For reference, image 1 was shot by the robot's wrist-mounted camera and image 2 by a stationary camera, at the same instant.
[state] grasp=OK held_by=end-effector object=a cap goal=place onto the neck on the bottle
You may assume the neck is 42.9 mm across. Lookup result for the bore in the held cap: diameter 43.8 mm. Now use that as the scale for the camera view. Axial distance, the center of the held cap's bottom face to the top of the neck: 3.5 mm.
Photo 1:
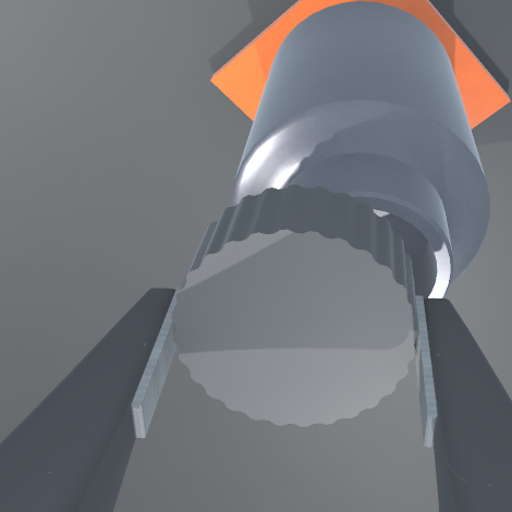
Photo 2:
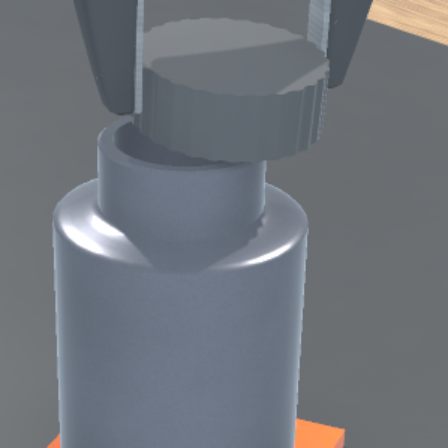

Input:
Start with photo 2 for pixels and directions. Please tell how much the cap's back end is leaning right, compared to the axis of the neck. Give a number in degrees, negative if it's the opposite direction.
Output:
3

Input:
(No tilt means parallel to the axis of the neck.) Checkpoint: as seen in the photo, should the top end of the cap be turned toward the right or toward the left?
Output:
left

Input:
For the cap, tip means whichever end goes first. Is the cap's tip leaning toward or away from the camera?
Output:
It's leaning away from the camera.

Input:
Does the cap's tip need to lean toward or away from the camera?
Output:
It needs to lean toward the camera.

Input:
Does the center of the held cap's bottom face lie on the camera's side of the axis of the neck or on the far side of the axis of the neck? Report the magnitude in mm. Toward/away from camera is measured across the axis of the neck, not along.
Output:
far side, 5.6 mm

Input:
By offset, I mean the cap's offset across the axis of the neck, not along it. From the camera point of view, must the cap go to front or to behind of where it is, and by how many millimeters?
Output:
To front, 5.6 mm

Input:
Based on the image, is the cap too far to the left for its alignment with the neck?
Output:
No
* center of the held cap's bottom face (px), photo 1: (303, 282)
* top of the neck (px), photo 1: (360, 272)
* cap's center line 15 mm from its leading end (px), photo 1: (296, 327)
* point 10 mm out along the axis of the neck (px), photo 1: (359, 303)
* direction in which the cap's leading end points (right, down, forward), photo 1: [0.01, -0.39, 0.92]
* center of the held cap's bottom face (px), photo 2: (226, 119)
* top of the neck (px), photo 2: (182, 139)
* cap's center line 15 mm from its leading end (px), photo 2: (231, 64)
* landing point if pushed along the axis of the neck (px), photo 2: (226, 132)
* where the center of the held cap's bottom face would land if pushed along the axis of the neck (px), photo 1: (304, 271)
